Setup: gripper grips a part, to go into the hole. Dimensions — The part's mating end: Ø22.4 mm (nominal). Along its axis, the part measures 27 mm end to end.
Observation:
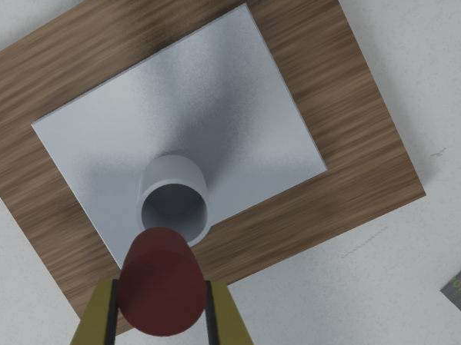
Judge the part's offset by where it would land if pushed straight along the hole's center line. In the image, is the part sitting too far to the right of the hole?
No

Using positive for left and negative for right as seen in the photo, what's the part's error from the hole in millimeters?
+5.4 mm

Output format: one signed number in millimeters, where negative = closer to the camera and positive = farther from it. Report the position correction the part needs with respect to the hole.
-7.4

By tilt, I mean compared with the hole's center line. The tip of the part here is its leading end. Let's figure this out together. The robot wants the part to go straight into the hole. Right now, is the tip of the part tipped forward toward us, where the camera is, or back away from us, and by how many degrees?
Back away from us, 7 degrees.
